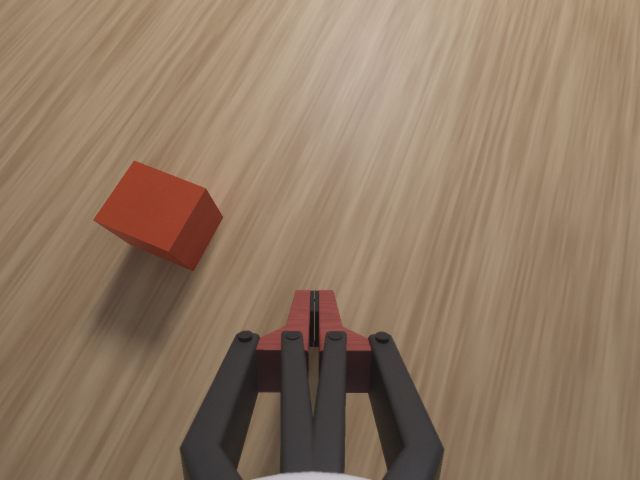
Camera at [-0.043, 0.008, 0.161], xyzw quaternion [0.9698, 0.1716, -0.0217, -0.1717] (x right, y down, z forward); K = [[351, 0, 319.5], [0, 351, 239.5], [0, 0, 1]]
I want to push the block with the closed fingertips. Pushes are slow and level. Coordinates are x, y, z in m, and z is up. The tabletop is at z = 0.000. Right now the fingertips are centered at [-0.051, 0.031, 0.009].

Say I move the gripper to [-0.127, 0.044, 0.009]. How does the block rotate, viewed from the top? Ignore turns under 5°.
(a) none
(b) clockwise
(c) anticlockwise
a

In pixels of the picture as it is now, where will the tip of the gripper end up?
[171, 223]

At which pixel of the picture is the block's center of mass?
[165, 218]
